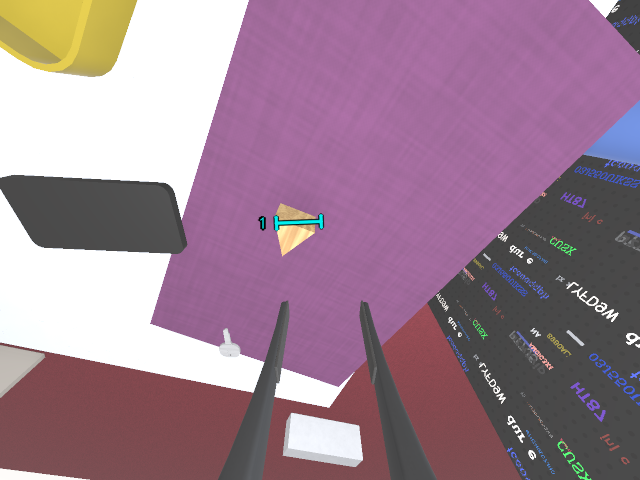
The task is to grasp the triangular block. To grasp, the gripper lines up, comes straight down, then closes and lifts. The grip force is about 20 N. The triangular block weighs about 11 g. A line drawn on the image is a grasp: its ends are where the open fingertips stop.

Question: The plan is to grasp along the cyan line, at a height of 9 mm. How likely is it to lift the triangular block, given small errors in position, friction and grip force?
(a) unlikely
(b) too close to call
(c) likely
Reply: c

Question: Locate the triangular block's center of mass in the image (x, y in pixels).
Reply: (292, 227)
